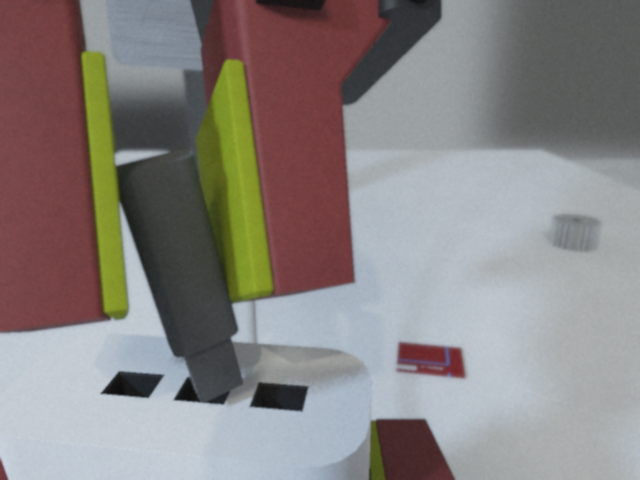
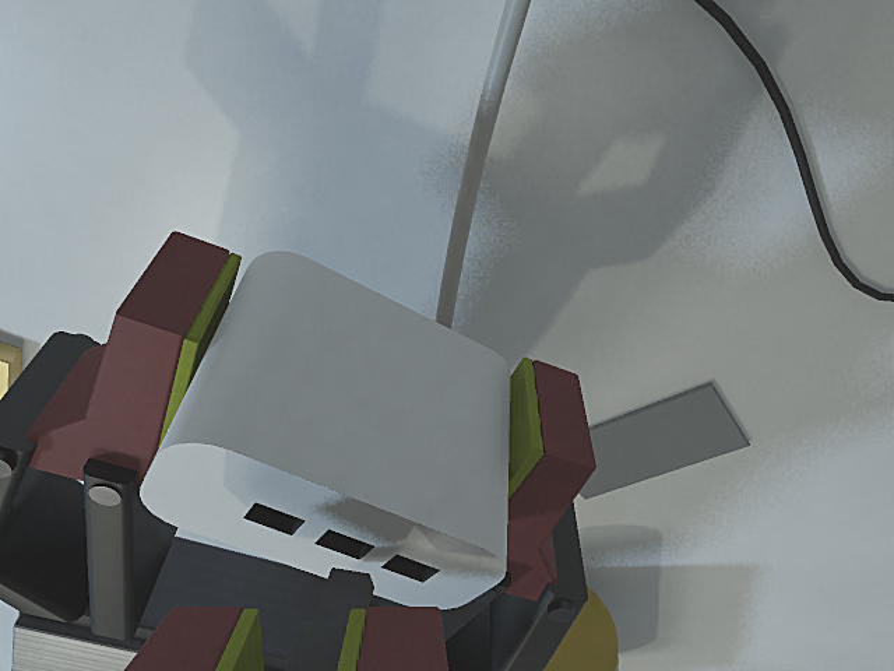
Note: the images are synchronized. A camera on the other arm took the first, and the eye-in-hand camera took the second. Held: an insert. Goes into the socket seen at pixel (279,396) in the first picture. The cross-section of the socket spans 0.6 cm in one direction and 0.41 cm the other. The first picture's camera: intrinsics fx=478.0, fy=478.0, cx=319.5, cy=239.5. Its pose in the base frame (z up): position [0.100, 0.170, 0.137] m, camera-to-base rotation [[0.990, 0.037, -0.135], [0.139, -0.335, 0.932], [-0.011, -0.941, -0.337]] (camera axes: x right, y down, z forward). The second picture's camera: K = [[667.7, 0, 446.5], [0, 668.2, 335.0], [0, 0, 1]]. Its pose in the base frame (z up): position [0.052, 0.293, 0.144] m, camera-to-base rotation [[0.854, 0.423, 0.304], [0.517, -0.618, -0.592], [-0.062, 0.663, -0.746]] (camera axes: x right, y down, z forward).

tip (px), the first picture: (218, 386)
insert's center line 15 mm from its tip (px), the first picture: (186, 278)
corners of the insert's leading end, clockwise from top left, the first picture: (193, 388), (234, 369), (244, 384), (201, 404)
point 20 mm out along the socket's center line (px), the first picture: (270, 248)
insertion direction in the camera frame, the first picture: [0.02, 0.92, 0.38]
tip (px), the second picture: (353, 576)
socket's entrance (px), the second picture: (410, 568)
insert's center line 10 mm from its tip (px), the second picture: (326, 654)
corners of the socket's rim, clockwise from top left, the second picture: (383, 567), (397, 555), (437, 570), (422, 581)
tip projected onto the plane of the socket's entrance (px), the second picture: (357, 558)
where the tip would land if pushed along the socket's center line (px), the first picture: (220, 403)
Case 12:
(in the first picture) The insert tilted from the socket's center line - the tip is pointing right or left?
right
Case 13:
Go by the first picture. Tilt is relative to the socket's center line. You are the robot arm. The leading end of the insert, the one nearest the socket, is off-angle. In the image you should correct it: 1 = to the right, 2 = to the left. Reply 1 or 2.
2
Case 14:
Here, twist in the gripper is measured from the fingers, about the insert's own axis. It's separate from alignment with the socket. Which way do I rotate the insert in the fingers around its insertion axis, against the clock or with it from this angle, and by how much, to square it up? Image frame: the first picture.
With the clock, 6°
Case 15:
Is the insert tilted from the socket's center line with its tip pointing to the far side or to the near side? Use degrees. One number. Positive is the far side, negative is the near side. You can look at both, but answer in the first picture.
1
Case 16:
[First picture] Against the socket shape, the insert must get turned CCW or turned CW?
CW
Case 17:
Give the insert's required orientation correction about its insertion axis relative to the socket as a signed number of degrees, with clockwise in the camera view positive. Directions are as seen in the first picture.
37°
